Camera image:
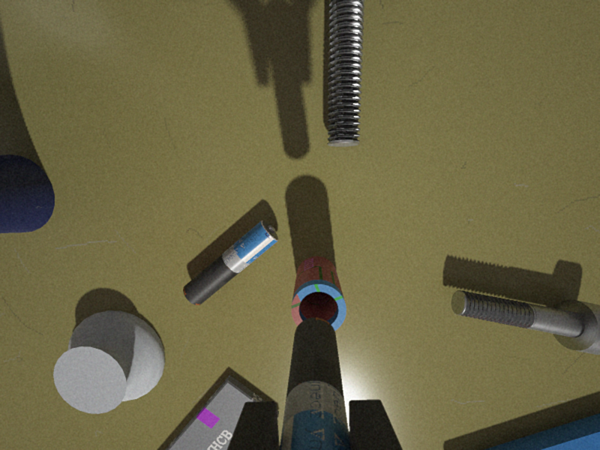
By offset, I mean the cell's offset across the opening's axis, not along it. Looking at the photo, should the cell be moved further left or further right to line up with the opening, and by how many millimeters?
Further right, 1.3 mm
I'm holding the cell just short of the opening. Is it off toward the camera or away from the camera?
It's off toward the camera.
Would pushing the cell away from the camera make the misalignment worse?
No
